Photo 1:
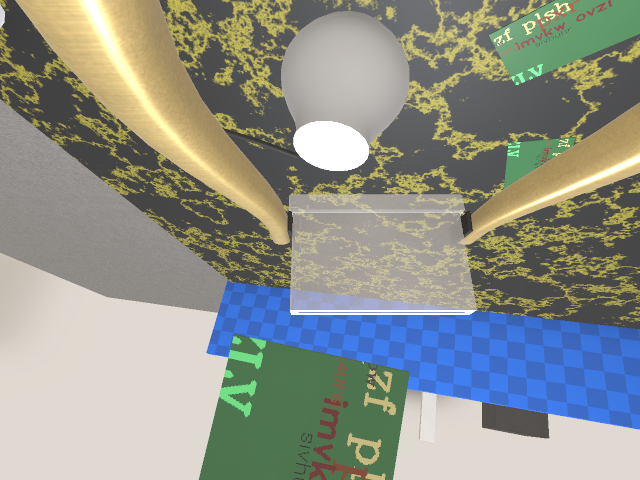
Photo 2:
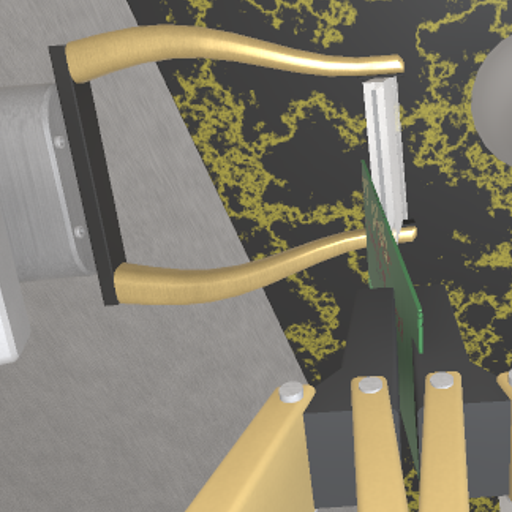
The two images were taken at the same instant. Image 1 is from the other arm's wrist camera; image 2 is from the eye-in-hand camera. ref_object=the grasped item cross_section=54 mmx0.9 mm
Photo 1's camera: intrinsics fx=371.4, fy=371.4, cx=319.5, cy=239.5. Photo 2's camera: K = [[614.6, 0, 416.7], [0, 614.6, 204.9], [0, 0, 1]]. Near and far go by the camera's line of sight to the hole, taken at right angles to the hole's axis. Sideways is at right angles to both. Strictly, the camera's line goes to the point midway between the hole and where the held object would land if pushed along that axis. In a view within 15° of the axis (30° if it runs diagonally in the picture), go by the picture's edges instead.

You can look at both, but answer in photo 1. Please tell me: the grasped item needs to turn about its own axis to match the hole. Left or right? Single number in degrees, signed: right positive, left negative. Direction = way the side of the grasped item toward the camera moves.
-2
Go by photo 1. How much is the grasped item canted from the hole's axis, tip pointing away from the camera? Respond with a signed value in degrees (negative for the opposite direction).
-13
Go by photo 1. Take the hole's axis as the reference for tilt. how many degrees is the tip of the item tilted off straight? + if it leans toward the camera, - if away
+13°
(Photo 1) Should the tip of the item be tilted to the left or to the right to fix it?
The tip should be tilted to the left.
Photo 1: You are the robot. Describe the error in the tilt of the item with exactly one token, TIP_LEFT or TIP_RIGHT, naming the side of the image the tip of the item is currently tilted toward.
TIP_RIGHT
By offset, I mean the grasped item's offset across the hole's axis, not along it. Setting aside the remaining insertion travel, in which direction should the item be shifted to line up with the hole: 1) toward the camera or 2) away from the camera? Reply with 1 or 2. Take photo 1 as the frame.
2
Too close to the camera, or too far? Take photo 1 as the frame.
Too close.
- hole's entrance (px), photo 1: [381, 312]
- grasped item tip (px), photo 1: [321, 352]
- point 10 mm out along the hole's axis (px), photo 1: [383, 343]
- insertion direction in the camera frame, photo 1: [0.00, -0.91, 0.42]
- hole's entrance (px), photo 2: [380, 167]
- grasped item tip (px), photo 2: [367, 231]
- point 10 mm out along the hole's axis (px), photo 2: [377, 172]
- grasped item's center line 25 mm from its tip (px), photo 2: [378, 269]
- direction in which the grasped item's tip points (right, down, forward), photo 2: [-0.22, -0.43, 0.88]
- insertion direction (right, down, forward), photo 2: [0.04, -0.26, 0.97]
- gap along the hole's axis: 13.5 mm
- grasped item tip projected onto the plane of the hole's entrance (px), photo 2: [371, 220]
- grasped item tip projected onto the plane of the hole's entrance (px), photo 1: [321, 308]
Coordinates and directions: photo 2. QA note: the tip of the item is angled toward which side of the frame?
Left
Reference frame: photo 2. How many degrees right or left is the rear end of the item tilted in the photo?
18° right.
